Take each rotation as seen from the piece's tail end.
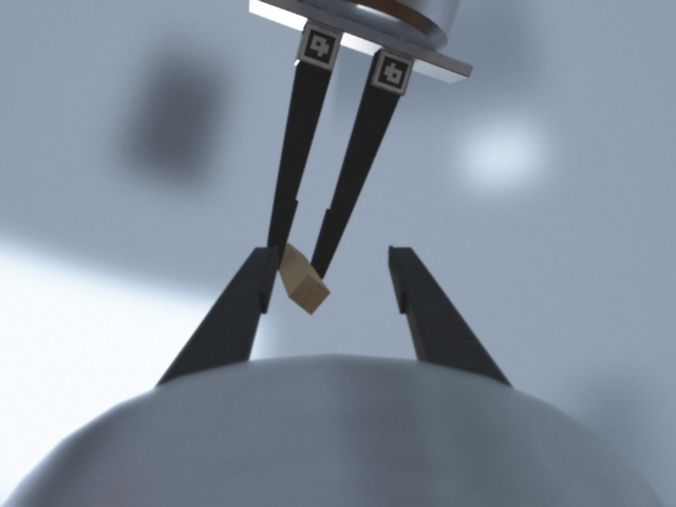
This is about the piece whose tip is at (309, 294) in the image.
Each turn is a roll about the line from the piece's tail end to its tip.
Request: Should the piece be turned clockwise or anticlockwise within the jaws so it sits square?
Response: clockwise
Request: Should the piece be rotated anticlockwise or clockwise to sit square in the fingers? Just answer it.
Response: clockwise
